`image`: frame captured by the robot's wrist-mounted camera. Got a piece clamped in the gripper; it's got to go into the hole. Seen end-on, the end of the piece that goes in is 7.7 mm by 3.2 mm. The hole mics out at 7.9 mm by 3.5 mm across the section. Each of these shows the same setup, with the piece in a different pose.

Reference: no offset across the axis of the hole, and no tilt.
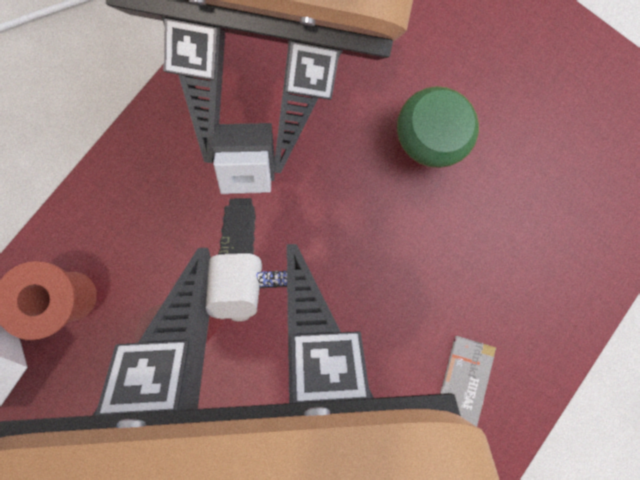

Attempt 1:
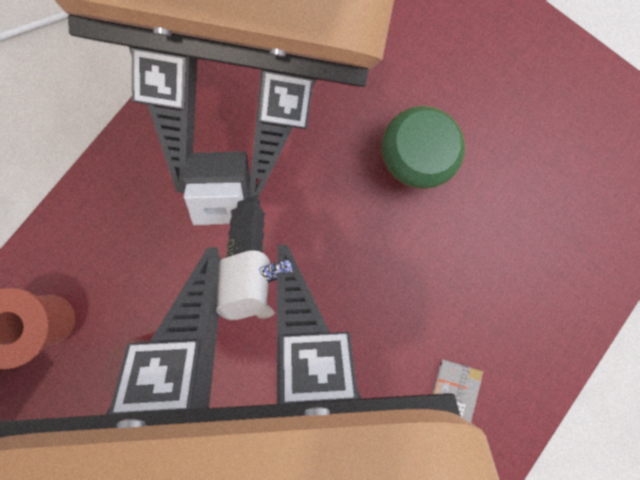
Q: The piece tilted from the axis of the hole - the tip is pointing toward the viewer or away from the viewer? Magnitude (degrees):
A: 0°
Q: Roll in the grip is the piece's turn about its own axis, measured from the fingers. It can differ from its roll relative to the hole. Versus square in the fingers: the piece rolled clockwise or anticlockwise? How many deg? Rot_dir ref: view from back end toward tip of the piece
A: Anticlockwise, 22°
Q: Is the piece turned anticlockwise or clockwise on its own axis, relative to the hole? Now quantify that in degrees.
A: Anticlockwise, 22°

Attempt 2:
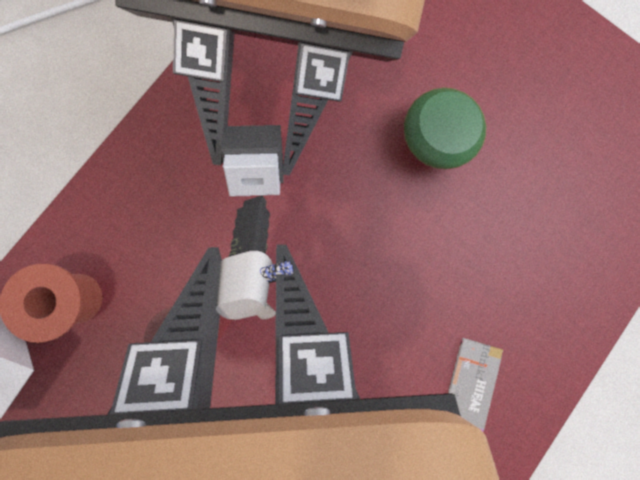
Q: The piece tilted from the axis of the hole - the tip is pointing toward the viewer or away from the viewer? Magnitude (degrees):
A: Toward, 1°
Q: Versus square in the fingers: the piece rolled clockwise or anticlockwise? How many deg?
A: Anticlockwise, 23°
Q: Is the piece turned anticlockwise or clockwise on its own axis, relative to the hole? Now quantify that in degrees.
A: Anticlockwise, 23°

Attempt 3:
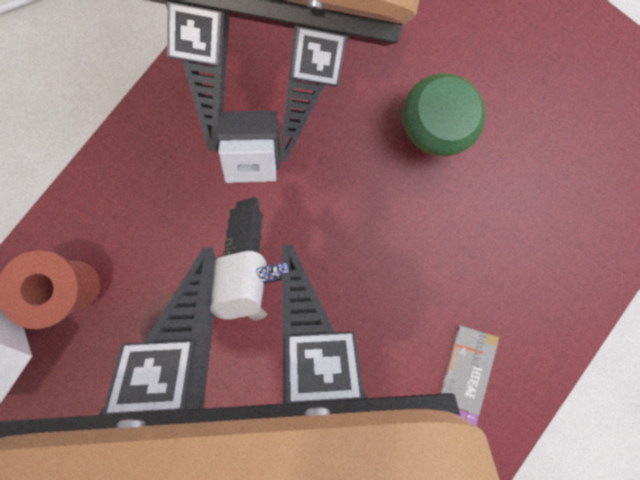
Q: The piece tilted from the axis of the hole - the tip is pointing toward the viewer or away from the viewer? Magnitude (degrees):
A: Away, 2°
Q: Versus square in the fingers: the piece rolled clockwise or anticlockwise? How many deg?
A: Anticlockwise, 18°
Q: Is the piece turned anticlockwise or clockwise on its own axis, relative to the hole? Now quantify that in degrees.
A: Anticlockwise, 18°

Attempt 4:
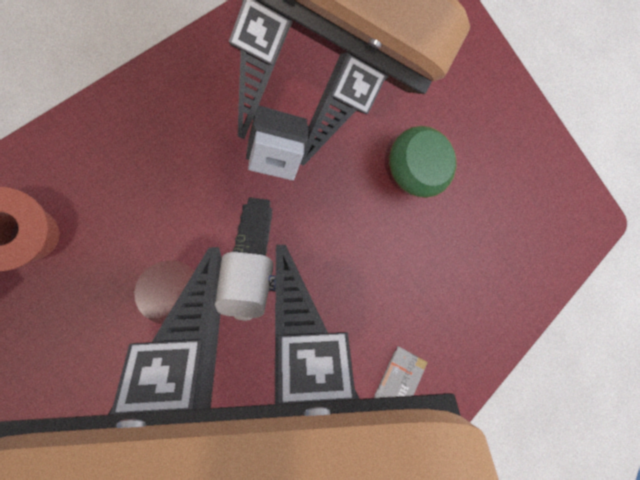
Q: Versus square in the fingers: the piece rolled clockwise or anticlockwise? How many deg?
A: Clockwise, 7°
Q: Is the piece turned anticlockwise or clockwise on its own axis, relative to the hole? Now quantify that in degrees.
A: Anticlockwise, 10°

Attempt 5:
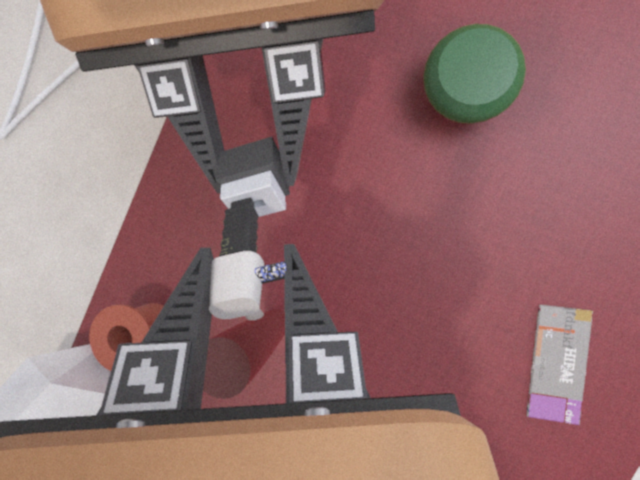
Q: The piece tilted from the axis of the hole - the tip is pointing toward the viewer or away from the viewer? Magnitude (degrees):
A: Away, 6°
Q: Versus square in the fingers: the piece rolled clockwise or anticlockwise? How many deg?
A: Anticlockwise, 15°
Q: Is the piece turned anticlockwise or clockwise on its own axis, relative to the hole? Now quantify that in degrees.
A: Clockwise, 3°
